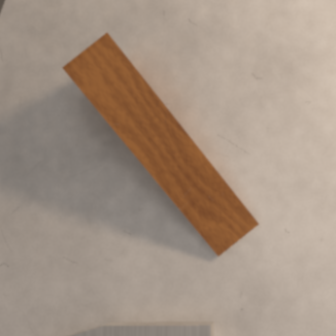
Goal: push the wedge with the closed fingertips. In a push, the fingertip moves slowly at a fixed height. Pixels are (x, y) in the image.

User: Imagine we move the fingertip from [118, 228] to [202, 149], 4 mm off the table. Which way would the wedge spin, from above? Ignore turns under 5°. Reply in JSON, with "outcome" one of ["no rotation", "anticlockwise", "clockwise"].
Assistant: {"outcome": "anticlockwise"}
